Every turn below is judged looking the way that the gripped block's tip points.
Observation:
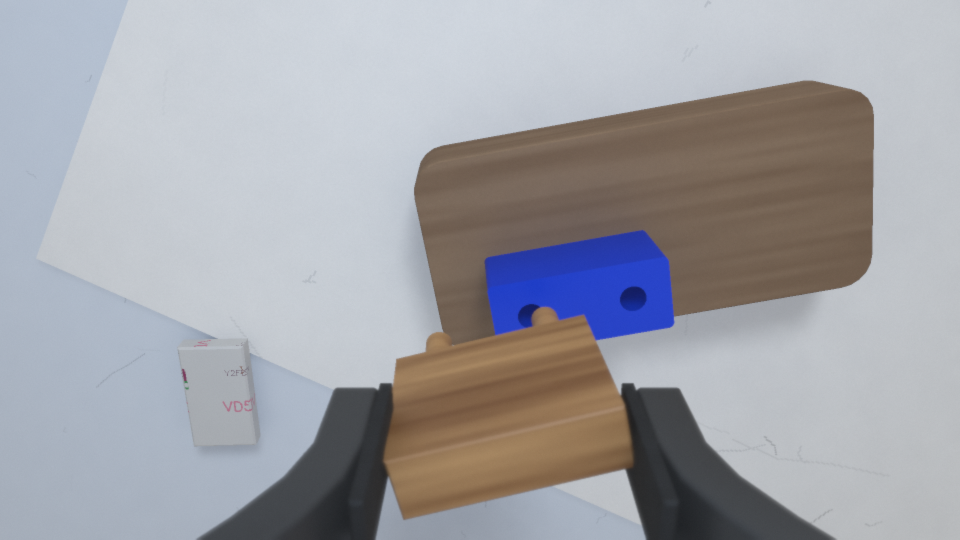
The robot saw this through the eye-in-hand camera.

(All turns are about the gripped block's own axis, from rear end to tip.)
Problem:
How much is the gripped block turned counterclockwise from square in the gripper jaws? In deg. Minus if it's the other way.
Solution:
13.2
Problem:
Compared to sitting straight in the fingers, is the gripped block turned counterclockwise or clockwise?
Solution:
counterclockwise
